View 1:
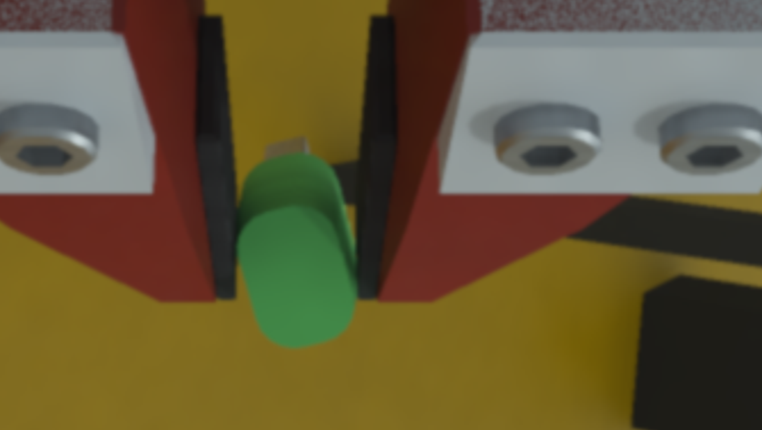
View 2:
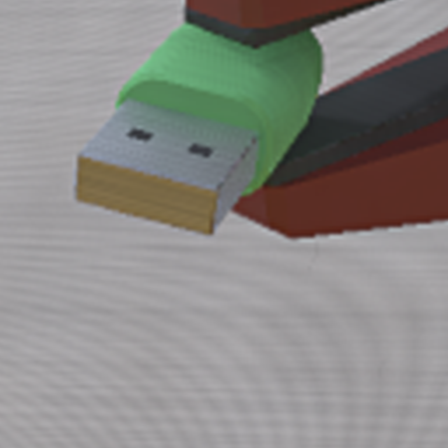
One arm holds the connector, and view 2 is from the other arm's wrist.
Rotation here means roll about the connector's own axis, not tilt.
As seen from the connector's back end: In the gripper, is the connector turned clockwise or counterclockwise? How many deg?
15 degrees counterclockwise
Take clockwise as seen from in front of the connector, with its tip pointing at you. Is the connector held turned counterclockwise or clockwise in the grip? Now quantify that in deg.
15 degrees clockwise
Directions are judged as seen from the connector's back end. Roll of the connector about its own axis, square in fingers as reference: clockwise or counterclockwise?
counterclockwise
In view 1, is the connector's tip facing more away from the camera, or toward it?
away
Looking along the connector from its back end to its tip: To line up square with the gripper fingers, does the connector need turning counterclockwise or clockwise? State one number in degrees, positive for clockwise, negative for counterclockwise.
15
